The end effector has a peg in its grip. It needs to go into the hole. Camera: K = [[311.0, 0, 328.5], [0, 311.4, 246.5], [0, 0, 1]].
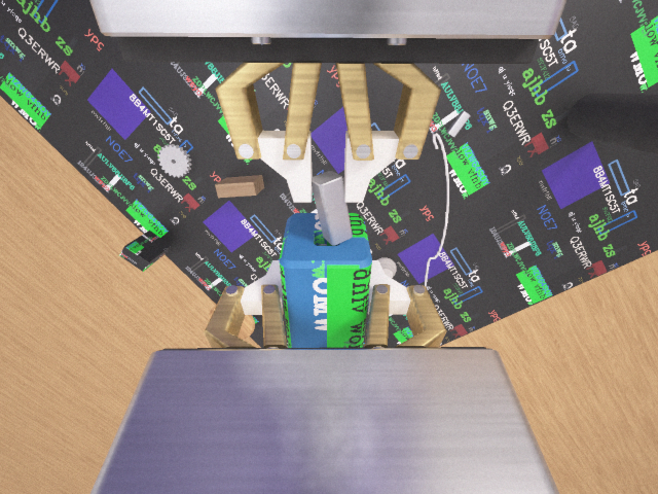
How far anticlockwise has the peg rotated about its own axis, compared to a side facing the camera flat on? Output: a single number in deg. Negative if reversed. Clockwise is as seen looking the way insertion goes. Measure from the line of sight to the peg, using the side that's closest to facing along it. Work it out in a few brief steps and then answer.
Across its tip, its midline runs from (327, 241) to (348, 232)
Square to the camera, that would run from (326, 239) to (349, 234)
So it's rolled about 22° anticlockwise
So: 22

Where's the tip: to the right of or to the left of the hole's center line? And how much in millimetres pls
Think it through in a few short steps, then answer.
Tip at (337, 237), hole at (327, 238)
Gap along the axis ≈ 1.2 mm
Pushed straight in, it lands at (337, 239)
Its miss has a component of 10.8 px to the right
Scale that way ≈ 2.47 px/mm
Offset = 10.8 / 2.47 = 4.4 mm
So: 4.4 mm right

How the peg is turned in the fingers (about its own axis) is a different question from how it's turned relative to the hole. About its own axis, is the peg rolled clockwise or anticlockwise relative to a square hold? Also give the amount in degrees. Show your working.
Across its tip, its midline runs from (327, 241) to (348, 232)
Square in the fingers, that would run from (326, 239) to (349, 235)
So it's rolled about 27° anticlockwise
So: 27° anticlockwise

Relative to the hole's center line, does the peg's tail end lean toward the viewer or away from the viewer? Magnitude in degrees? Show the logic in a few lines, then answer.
Tip at (337, 237)
20 mm back along its center line: (328, 192)
If it were straight, that would be at (339, 191)
The difference has a component of 0.2 px toward the viewer
At about 1.17 px/mm, that's 0.2 / 1.17 = 0.2 mm
Its tail end leans asin(0.2 / 20) = 1° that way, so its tip points away from the viewer
So: 1° toward

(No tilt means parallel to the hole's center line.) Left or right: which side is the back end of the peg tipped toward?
Left

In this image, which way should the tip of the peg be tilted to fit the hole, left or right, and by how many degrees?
Left, 11 degrees

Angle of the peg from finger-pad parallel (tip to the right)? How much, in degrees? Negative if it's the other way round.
11

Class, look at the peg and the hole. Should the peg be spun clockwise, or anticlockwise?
clockwise

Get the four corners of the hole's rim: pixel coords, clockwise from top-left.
(314, 231), (339, 231), (340, 245), (313, 245)

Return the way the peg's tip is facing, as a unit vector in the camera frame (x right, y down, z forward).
[0.18, 0.80, 0.57]
